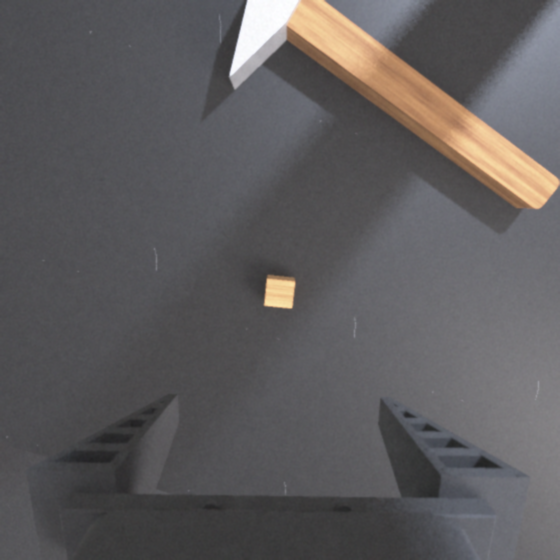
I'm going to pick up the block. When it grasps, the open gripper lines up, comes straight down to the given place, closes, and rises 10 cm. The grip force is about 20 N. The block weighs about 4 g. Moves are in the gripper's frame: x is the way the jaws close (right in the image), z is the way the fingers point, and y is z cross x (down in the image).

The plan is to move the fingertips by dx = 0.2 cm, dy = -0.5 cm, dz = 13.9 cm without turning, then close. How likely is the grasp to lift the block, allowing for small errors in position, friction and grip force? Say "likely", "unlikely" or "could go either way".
likely

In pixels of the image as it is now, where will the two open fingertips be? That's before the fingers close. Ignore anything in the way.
(228, 304) and (335, 306)

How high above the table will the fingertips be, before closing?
0.6 cm
